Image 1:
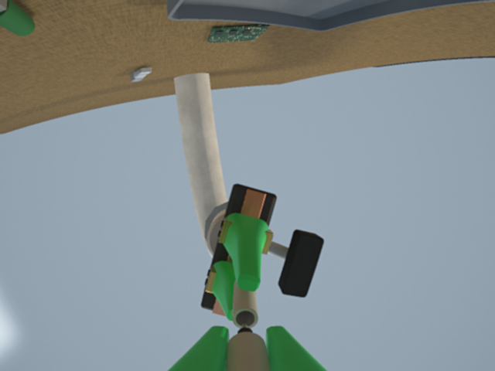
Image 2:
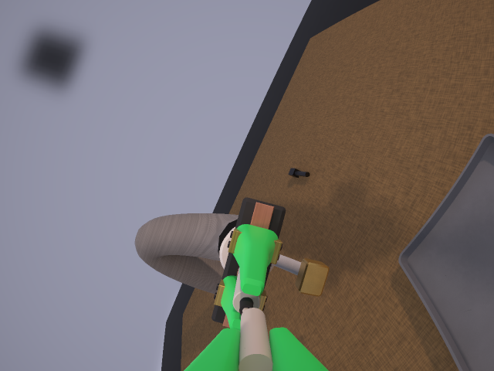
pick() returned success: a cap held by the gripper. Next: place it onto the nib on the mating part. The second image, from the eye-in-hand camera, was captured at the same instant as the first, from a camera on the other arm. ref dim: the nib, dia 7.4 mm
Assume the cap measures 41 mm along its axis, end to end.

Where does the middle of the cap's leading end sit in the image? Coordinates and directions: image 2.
[253, 318]
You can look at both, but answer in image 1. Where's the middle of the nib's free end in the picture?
[244, 325]
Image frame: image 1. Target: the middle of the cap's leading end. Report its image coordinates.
[245, 318]
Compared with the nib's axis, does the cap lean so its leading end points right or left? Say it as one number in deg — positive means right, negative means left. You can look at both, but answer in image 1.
-1
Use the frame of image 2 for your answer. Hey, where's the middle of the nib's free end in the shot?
[245, 317]
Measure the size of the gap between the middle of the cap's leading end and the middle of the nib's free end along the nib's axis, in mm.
0 mm
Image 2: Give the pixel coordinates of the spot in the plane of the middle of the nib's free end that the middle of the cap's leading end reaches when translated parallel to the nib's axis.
[253, 318]
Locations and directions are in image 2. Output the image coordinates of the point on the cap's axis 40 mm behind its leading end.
[256, 366]
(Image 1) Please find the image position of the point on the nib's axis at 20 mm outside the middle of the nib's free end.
[242, 307]
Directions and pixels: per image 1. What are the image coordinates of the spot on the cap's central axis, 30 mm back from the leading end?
[244, 292]
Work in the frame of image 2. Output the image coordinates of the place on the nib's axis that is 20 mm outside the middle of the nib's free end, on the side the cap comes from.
[244, 337]
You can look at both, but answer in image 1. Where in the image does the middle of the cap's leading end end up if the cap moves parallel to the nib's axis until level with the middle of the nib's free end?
[245, 319]
